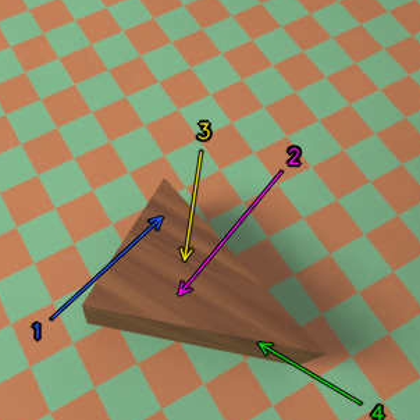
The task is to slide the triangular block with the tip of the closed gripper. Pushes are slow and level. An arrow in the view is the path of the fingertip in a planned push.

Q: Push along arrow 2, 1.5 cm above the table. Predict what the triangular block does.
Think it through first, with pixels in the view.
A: The push goes from [281, 171] to [179, 294].
In the view, it goes mostly down.
The center of mass is at [183, 286].
The push's line passes through the center of mass.
Pushing down, through the center of mass, slides it with almost no turn.
Answer: It slides along with almost no turn.
